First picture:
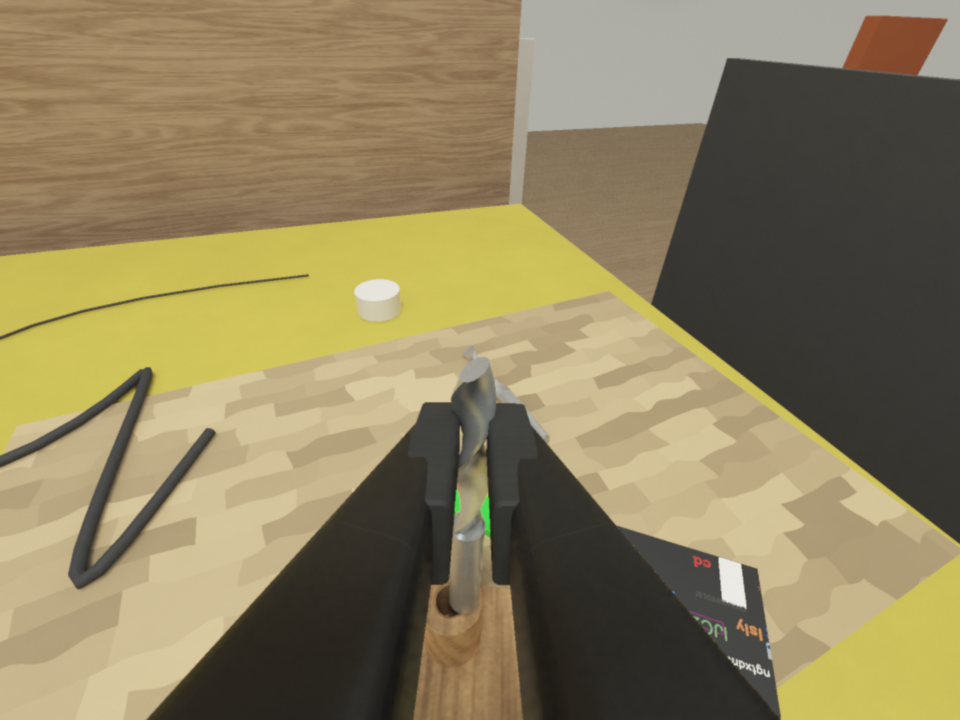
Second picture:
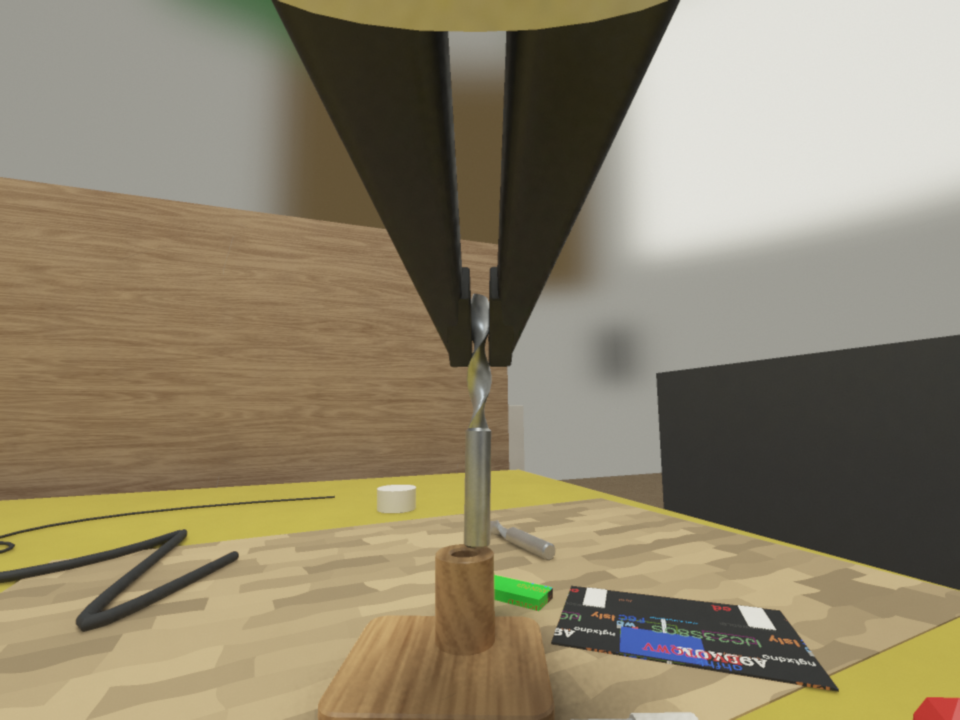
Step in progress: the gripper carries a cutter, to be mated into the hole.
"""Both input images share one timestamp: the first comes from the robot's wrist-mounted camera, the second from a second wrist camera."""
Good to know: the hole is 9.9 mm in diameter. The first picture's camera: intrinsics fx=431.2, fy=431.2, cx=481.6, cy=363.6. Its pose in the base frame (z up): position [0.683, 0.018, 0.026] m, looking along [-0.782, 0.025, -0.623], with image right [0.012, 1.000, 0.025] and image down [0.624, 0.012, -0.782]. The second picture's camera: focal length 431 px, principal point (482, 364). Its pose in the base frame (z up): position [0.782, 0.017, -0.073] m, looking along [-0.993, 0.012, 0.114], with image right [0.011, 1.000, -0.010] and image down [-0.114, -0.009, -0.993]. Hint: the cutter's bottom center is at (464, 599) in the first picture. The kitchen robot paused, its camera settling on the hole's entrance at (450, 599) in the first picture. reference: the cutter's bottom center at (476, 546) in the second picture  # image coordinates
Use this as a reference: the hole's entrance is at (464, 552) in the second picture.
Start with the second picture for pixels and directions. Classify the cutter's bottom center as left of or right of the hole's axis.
right
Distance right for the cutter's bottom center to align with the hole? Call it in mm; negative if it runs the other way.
-4.4
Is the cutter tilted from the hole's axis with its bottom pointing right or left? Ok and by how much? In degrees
left, 1 degree
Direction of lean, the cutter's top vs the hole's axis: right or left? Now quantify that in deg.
right, 1 degree
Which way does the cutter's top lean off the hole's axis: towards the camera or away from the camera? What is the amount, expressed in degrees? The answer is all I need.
away, 3 degrees
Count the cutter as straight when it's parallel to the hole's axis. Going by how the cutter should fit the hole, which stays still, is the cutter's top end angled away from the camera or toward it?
The top end is angled 3 degrees away from the camera.
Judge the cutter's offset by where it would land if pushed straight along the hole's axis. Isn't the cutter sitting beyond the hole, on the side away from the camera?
No
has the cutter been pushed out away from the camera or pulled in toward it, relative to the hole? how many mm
pulled in toward the camera, 1.1 mm
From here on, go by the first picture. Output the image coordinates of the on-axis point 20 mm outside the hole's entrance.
(449, 569)
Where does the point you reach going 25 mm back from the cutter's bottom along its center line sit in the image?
(466, 557)
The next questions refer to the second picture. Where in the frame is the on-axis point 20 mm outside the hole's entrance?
(464, 495)
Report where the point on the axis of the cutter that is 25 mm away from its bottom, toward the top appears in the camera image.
(477, 474)
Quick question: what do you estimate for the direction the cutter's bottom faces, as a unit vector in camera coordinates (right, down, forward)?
[-0.01, 0.99, -0.16]
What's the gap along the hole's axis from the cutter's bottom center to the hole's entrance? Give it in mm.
2.4 mm
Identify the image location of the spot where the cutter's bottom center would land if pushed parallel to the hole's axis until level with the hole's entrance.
(476, 553)
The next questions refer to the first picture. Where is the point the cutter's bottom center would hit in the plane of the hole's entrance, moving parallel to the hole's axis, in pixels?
(464, 602)
